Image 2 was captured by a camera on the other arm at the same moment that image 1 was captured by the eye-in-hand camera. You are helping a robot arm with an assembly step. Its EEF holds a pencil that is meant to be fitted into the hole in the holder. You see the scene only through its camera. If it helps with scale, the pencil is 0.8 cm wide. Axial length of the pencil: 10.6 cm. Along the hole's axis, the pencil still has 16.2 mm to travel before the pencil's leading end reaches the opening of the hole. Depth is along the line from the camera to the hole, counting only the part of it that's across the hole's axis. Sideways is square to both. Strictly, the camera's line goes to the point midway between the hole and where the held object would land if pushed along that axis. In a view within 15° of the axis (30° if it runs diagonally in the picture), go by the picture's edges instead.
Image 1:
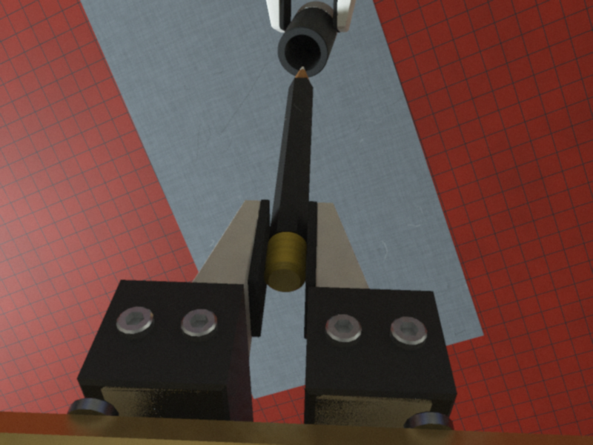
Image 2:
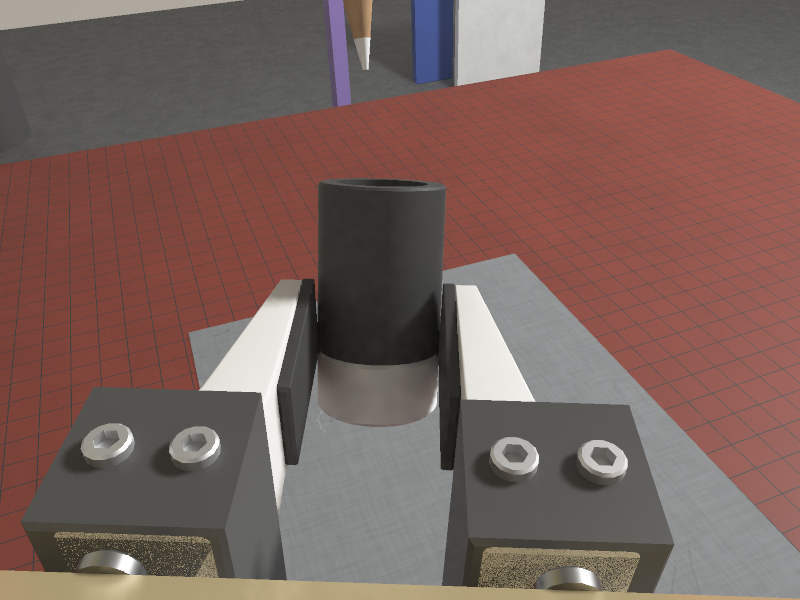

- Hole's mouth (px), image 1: (302, 53)
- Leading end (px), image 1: (302, 67)
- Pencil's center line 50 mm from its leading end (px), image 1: (296, 136)
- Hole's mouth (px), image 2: (382, 182)
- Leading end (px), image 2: (365, 69)
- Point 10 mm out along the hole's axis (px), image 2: (384, 114)
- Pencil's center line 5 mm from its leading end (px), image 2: (361, 33)
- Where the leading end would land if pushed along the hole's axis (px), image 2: (363, 182)
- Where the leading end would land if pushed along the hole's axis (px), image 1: (309, 51)
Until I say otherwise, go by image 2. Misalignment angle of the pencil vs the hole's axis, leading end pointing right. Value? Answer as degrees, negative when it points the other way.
8
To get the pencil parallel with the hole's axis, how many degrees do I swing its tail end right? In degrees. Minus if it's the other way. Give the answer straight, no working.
8
